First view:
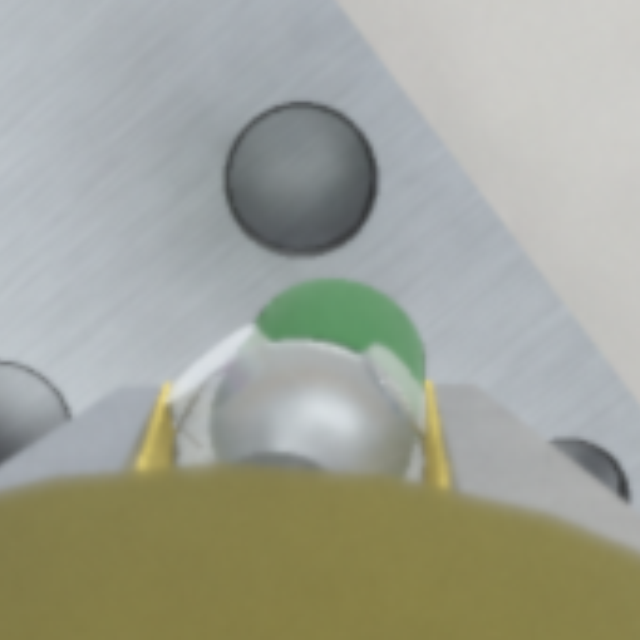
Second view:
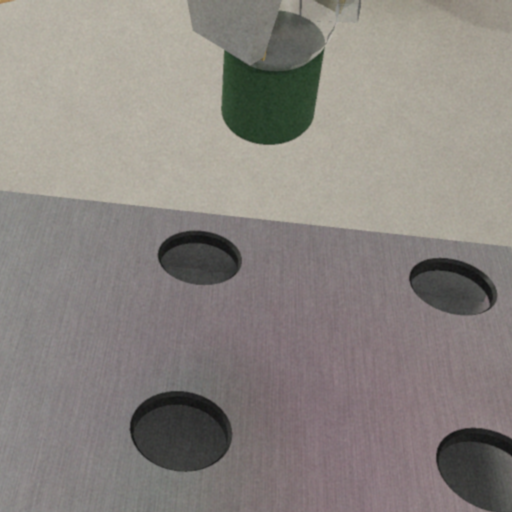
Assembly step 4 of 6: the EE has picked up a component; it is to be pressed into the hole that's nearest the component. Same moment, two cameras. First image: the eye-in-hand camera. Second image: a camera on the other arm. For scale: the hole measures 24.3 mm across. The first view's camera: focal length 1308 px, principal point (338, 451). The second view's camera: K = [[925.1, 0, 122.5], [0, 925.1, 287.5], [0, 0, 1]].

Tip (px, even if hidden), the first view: (335, 363)
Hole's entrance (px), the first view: (301, 181)
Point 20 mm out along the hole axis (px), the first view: (308, 200)
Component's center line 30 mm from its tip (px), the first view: (302, 458)
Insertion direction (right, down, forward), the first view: [-0.08, -0.34, 0.94]
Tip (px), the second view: (267, 113)
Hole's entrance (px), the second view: (199, 256)
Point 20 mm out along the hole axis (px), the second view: (206, 205)
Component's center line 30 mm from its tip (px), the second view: (276, 18)
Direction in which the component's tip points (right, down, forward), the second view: [0.05, 0.59, 0.81]
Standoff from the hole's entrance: 58 mm
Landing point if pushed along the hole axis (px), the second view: (239, 280)
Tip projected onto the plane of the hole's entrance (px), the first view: (308, 271)
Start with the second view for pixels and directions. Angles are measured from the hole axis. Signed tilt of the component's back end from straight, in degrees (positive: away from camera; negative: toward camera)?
-12°
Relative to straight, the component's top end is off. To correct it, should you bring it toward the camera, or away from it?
away
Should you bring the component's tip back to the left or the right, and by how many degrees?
The left, 3°
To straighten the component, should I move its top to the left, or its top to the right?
Top to the right
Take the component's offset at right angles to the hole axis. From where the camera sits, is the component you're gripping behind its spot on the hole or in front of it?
In front
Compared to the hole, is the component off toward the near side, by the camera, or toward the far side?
Toward the near side, 8 mm.
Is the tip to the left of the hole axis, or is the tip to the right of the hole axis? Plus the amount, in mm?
Right, 13 mm
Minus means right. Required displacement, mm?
13 mm
